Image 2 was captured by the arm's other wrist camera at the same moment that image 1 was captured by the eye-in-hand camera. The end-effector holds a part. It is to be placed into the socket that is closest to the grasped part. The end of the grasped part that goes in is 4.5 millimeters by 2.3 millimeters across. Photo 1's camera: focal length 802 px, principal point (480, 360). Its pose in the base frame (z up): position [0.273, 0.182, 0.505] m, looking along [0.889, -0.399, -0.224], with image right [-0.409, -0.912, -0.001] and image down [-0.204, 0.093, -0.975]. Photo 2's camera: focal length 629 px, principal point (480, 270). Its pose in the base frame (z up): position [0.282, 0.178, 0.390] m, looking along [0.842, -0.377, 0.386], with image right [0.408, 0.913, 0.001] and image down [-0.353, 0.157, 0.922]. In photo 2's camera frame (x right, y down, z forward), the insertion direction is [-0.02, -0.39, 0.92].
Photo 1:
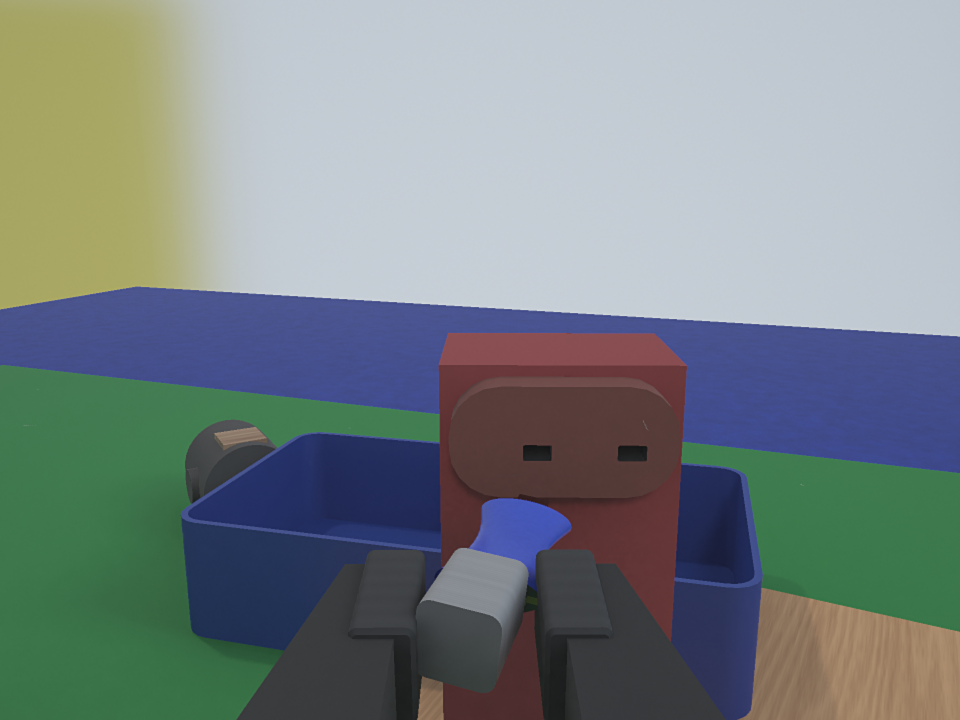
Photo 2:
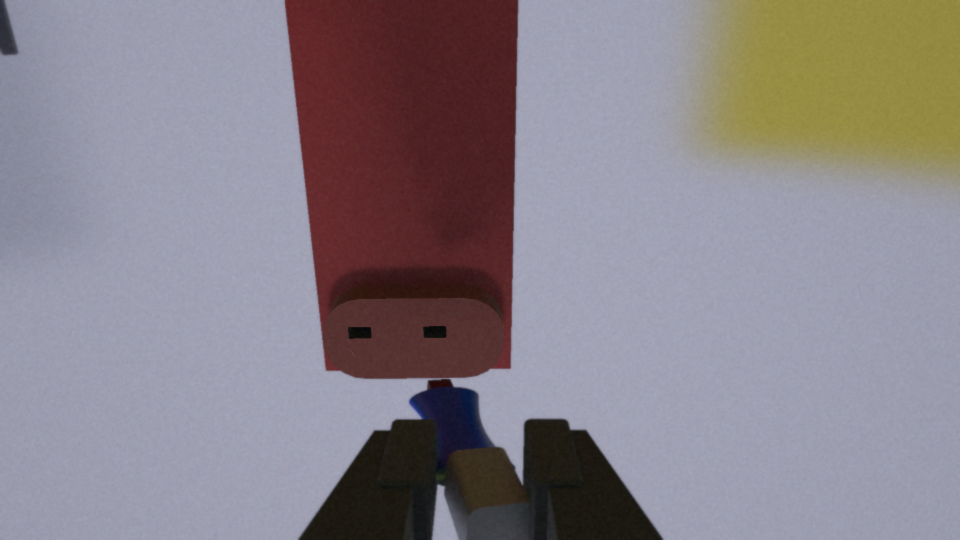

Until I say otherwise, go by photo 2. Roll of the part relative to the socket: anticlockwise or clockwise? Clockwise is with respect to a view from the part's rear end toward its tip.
Clockwise

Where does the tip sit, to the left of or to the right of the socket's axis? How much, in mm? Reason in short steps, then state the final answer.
Tip at (438, 384), socket at (434, 332)
Gap along the axis ≈ 21.7 mm
Pushed straight in, it lands at (442, 330)
Its miss has a component of 7.4 px to the right
Scale that way ≈ 4.46 px/mm
Offset = 7.4 / 4.46 = 1.7 mm
Final answer: 1.7 mm right

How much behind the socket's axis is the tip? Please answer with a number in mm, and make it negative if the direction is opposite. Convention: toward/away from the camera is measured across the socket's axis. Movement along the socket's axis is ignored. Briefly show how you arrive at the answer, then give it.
Photo 2: tip at (438, 384), socket at (434, 332)
Photo 1: tip at (533, 503), socket at (537, 453)
Let g be the gap along the axis, d the offset away from photo 2's camera, and s the offset to the right in photo 2
s ≈ 1.7 mm
In photo 2 it looks 9.9 mm out along the axis: 0.48 g + 0.88 d - 0.01 s = 9.9
In photo 1 it looks 7.4 mm out along the axis: 0.34 g - 0.91 d - 0.24 s = 7.4
Solving: g = 21.6 mm, d = -0.5 mm
Final answer: -0.5

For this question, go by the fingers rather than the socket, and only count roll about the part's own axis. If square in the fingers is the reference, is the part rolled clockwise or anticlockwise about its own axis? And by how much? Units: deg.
6° clockwise

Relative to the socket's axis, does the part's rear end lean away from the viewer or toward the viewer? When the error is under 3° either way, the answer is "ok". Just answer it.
ok

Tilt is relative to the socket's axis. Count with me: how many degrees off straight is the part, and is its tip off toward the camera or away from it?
2 degrees, away from the camera.

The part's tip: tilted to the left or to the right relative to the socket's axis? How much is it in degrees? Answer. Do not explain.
15° left

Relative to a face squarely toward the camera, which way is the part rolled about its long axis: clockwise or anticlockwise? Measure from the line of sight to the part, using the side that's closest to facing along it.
Clockwise

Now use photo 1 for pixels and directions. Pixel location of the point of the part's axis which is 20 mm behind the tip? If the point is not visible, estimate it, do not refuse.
(500, 564)

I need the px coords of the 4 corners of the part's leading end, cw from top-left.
(519, 493), (549, 499), (547, 513), (518, 507)

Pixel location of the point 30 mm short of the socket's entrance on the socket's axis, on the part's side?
(548, 525)

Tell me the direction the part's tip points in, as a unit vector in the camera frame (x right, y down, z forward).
[0.27, -0.22, 0.94]

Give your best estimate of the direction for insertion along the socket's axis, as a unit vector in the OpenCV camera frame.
[0.02, -0.22, 0.97]

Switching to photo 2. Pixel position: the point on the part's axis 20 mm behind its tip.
(464, 448)

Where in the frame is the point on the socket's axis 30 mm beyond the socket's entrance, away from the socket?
(427, 411)

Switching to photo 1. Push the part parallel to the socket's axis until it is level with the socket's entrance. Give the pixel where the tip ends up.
(527, 454)

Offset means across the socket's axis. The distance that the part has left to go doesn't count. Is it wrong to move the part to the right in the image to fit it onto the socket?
No

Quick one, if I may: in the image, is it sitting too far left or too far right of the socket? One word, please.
left
